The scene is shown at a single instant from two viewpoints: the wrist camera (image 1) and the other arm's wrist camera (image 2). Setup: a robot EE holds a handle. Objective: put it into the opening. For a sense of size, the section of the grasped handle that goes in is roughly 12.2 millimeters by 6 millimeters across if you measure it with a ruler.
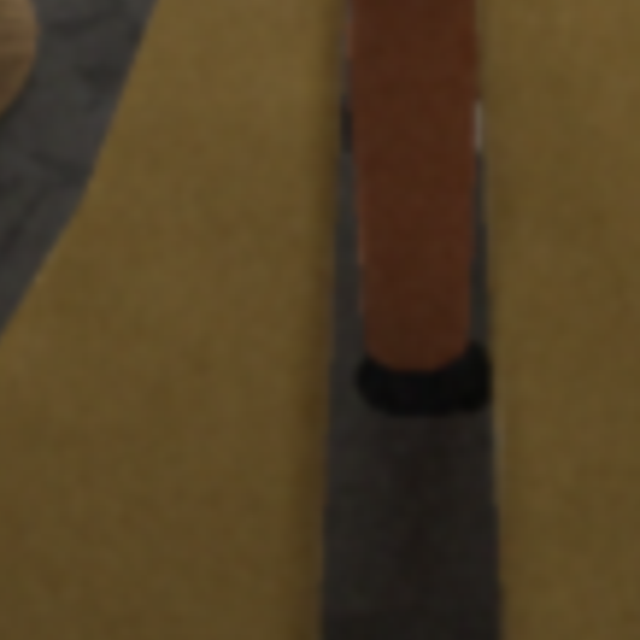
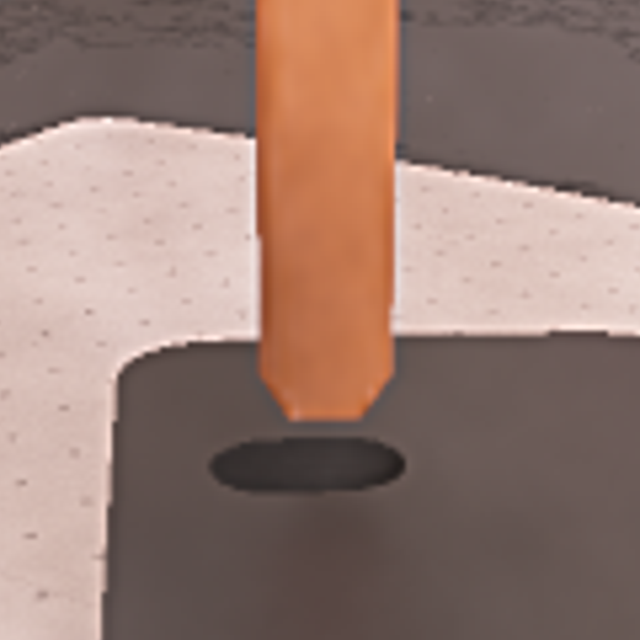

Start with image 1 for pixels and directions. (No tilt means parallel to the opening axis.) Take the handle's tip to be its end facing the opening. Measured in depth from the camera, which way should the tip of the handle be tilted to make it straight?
Toward the camera
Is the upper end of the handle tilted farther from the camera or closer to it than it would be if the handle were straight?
closer
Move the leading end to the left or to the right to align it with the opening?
Right
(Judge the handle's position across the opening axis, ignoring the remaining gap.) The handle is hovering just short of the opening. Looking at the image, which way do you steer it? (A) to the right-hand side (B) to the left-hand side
A
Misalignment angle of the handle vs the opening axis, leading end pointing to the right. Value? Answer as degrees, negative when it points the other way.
0
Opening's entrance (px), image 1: [429, 377]
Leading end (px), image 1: [416, 356]
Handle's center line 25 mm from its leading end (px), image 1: [415, 236]
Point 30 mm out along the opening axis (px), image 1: [432, 214]
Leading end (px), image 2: [325, 413]
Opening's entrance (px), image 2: [307, 464]
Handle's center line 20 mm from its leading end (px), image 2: [326, 201]
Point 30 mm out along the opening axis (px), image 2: [305, 153]
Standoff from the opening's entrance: 4.9 mm
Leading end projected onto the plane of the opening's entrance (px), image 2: [325, 461]
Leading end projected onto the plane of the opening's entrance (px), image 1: [416, 380]
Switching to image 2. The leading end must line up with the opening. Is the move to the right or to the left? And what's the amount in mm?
1.7 mm left
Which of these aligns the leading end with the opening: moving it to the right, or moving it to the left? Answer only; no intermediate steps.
Left
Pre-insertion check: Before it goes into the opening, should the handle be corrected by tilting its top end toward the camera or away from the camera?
Its top end should be tilted 6° toward the camera.
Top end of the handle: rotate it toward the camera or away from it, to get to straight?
Toward
